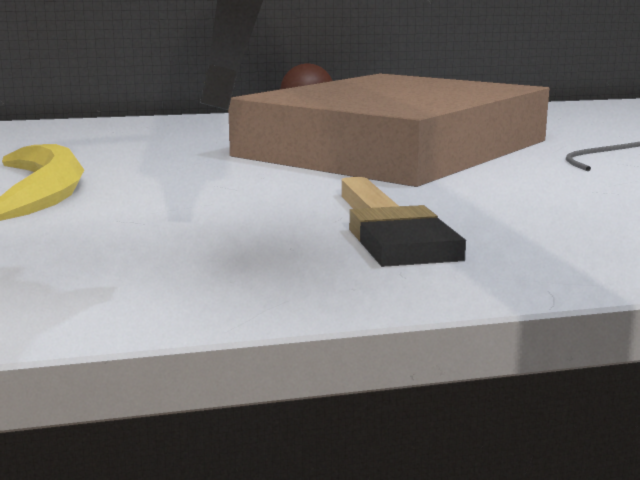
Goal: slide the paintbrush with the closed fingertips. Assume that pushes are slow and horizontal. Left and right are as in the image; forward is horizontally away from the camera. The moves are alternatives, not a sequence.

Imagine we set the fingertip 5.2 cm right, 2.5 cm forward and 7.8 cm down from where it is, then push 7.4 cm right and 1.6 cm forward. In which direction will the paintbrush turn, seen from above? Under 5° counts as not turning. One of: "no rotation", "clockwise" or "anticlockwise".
anticlockwise

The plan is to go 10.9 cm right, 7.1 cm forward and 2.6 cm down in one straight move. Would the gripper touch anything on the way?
No.

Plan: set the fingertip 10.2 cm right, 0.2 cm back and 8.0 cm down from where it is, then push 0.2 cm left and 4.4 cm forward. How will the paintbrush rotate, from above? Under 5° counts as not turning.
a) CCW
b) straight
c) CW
b
